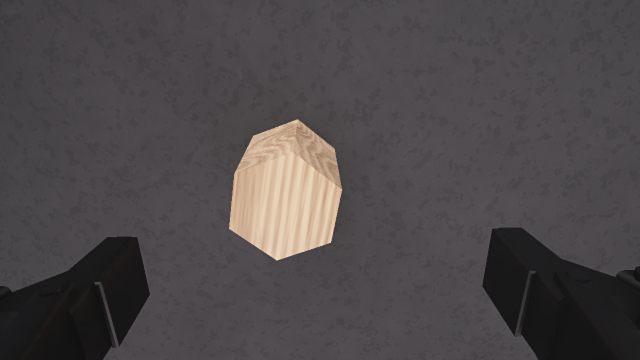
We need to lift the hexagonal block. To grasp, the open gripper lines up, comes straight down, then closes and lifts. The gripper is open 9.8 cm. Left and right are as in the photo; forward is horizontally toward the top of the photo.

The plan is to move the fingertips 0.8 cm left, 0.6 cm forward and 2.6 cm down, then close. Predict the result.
It's held firmly, and lifts cleanly.

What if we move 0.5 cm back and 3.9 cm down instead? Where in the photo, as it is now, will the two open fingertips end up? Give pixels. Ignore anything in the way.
(187, 218) and (441, 212)
